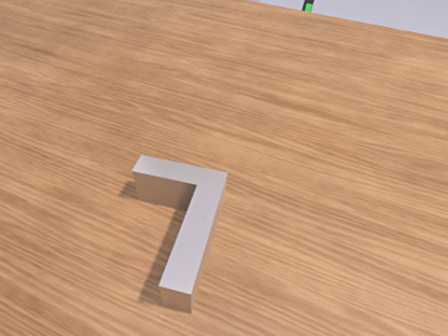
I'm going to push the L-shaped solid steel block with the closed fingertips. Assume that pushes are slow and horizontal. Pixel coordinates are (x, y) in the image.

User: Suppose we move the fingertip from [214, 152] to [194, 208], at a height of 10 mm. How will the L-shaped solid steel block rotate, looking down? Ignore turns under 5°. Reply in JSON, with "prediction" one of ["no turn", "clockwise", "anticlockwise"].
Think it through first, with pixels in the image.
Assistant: In the image, it goes mostly down.
The center of mass is at [187, 216]. Projected to the push's height, it's at [187, 221].
The push's line passes through the center of mass.
Pushing down, through the center of mass, slides it with almost no turn.
Answer: {"prediction": "no turn"}
